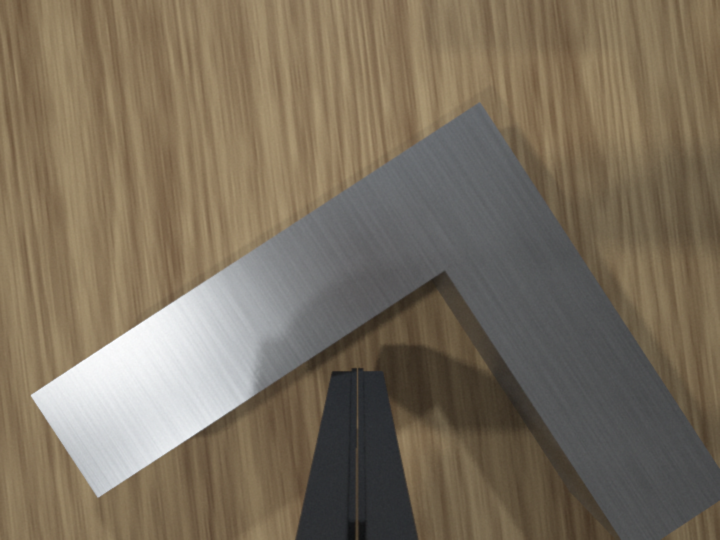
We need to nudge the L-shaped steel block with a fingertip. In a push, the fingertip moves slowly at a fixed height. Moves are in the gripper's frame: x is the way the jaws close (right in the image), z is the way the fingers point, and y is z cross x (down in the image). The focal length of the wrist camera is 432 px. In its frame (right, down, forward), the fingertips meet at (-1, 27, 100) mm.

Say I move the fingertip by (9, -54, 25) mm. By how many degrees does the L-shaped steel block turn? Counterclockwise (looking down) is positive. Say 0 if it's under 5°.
-34
